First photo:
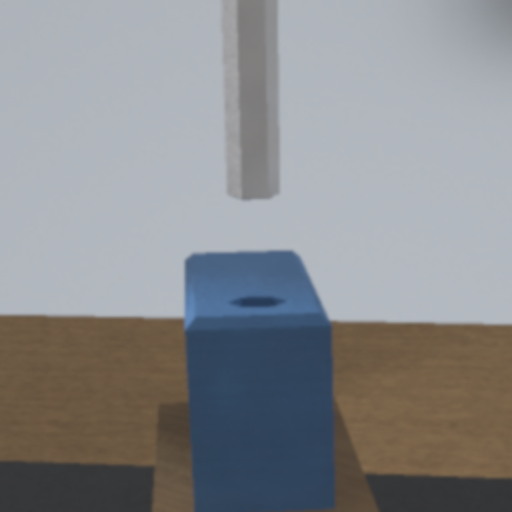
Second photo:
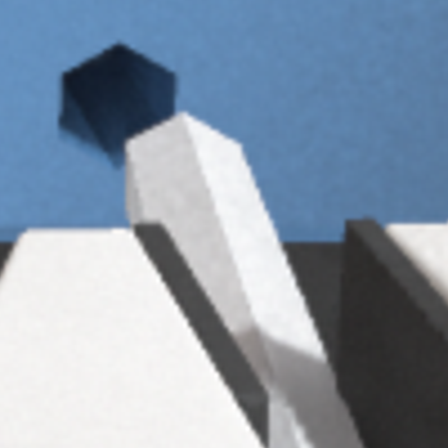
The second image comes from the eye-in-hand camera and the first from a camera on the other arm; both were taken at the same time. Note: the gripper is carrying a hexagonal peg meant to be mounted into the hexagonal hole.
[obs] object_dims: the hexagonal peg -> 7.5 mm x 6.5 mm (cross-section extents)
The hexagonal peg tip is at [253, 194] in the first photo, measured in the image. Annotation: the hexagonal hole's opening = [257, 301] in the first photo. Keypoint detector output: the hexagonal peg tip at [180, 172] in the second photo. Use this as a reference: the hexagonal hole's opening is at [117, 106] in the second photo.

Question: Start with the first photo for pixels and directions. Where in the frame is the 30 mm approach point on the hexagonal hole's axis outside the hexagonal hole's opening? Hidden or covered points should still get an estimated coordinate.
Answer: [249, 85]
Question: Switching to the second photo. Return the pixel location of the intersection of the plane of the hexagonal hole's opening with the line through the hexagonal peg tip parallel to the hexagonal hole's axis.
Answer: [136, 107]
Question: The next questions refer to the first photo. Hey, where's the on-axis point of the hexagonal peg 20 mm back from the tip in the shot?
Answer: [250, 47]
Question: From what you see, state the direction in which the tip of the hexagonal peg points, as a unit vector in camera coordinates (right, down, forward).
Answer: [-0.01, 0.90, 0.44]
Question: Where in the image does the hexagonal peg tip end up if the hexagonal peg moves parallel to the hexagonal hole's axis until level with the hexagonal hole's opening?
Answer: [257, 300]
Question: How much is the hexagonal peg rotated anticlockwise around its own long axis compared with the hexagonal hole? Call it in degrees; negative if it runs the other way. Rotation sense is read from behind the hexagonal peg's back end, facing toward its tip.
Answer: +1
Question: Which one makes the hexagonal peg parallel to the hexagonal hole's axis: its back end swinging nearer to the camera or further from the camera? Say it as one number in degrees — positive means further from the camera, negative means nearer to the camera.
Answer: +6
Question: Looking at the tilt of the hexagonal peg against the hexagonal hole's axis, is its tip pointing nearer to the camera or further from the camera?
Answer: Further
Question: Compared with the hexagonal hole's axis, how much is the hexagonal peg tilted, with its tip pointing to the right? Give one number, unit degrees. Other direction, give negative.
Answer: -1
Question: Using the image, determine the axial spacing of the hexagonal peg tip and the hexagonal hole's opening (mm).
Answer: 15 mm
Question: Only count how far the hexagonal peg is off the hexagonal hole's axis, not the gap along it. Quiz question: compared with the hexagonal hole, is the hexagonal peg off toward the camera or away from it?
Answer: Away from it
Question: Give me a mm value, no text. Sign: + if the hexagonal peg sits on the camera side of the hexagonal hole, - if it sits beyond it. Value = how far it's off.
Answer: -1
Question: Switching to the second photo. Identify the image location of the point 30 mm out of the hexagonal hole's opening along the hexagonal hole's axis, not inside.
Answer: [210, 250]
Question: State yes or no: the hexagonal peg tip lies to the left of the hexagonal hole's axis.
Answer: No
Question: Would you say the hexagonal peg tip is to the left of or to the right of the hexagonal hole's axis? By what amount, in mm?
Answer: Right, 1 mm
